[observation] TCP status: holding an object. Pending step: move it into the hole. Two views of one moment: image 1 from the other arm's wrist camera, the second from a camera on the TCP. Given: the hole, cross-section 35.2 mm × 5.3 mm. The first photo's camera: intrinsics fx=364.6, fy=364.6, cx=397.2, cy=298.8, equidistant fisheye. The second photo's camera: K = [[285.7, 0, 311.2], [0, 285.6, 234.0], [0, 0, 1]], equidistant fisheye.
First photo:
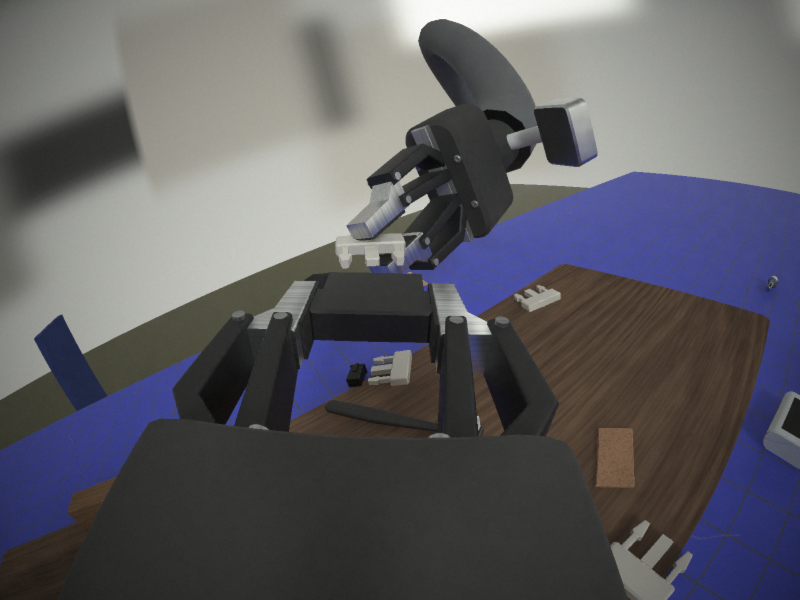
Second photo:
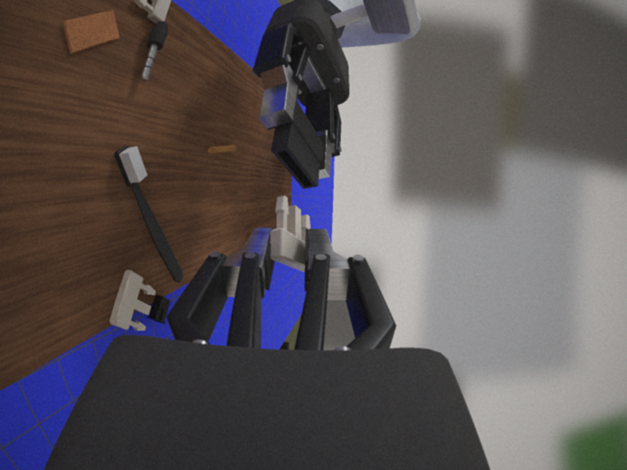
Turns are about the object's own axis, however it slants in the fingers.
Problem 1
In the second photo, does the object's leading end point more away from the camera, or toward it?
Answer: away

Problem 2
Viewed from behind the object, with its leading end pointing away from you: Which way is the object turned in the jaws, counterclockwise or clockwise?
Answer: counterclockwise

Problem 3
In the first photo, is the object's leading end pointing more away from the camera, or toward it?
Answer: toward

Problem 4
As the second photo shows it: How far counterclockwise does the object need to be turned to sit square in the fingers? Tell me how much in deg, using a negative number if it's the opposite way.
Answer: -24

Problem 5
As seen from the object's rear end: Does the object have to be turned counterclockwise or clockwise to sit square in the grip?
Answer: clockwise
